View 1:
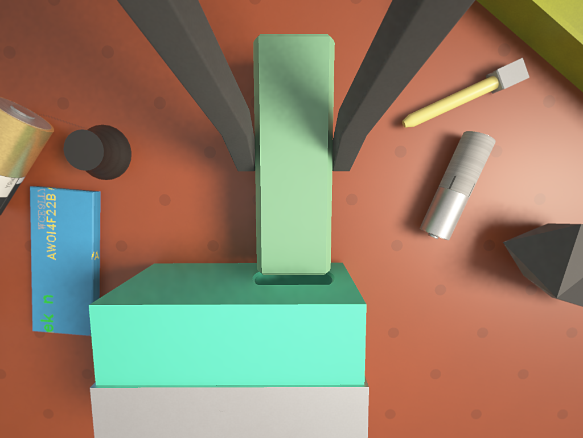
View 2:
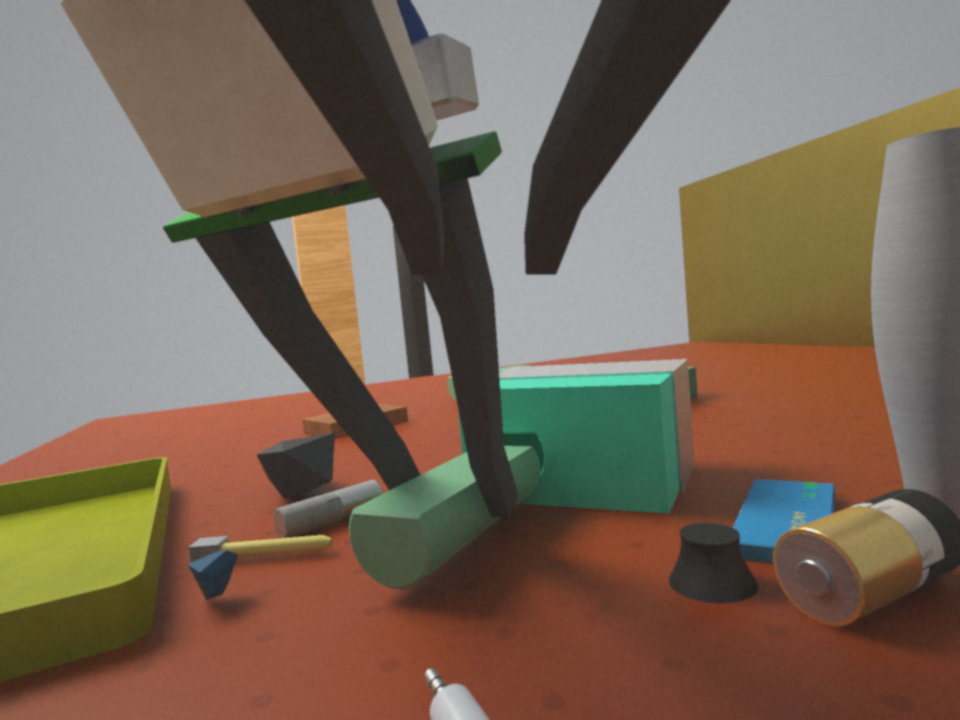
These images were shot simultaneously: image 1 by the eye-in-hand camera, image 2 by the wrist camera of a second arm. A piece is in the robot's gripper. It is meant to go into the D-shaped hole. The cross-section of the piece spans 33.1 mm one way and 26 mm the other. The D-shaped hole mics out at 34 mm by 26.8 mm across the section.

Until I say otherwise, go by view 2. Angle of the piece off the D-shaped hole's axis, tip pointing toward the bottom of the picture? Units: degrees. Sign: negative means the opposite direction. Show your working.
Tip at (508, 465)
50 mm back along its center line: (456, 498)
If it were straight, that would be at (457, 500)
The difference has a component of 2.3 px toward the top of the picture
At about 2.45 px/mm, that's 2.3 / 2.45 = 0.9 mm
Its back end leans asin(0.9 / 50) = 1° that way, so its tip points toward the bottom of the picture
Answer: 1
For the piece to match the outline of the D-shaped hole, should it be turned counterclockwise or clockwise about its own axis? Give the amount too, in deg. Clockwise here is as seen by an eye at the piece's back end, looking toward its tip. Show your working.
Across its tip, its midline runs from (505, 440) to (510, 490)
Matched to the D-shaped hole, that would run from (505, 440) to (510, 490)
So it's rolled about 0°
Answer: 0°
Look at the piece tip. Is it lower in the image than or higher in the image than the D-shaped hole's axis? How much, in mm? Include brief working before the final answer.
Tip at (508, 465), D-shaped hole at (509, 454)
Gap along the axis ≈ 2.1 mm
Pushed straight in, it lands at (509, 464)
Its miss has a component of 9.7 px toward the bottom of the picture
Scale that way ≈ 2.06 px/mm
Offset = 9.7 / 2.06 = 4.7 mm
Answer: 4.7 mm lower
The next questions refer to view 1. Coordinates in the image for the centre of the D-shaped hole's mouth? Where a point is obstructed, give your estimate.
(293, 276)
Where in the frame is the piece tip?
(293, 269)
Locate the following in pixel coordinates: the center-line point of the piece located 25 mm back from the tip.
(293, 214)
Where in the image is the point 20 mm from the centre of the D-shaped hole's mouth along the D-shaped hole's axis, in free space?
(293, 231)
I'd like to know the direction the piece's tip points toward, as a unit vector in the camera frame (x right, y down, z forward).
[0.00, 0.99, 0.15]
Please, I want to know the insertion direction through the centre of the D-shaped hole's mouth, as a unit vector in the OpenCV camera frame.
[0.01, 0.99, 0.13]
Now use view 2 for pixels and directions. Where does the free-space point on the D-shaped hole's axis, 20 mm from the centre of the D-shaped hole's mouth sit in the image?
(490, 466)
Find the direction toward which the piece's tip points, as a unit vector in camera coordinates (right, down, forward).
[0.45, -0.10, 0.89]
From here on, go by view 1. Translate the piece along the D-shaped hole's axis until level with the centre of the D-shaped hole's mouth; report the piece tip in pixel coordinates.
(293, 273)
